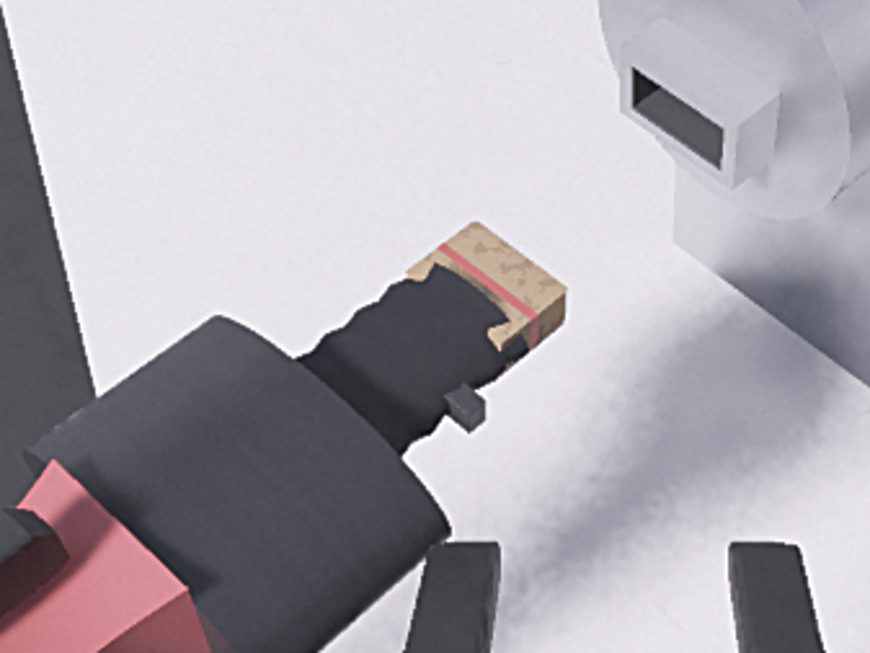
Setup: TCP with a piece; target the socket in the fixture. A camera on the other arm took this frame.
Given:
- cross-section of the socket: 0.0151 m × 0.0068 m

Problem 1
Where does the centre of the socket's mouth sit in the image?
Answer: x=675, y=118
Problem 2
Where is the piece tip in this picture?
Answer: x=521, y=269
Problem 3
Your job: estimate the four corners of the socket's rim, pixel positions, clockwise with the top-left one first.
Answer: x=632, y=68, x=722, y=129, x=719, y=168, x=632, y=107
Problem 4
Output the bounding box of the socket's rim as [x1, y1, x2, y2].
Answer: [632, 68, 722, 168]
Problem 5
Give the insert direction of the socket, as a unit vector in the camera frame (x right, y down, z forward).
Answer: [0.71, -0.57, 0.42]
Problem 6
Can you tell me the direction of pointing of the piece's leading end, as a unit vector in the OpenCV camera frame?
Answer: [0.66, -0.58, 0.48]
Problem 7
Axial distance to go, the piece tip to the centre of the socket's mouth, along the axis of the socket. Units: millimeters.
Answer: 32.2 mm
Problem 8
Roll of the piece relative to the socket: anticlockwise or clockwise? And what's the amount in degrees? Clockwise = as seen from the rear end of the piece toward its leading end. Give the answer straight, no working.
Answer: 3° clockwise
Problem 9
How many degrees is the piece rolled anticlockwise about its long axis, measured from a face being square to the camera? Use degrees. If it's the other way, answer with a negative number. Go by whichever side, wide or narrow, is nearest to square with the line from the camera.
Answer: +30
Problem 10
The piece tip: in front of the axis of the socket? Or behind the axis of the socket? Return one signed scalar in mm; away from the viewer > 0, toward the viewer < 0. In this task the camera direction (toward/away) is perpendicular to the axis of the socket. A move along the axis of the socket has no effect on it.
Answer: -7.6
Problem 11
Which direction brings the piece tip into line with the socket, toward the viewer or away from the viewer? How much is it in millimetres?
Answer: 7.6 mm away
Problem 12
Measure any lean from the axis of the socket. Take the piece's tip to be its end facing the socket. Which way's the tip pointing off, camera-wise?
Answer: Away from the camera.
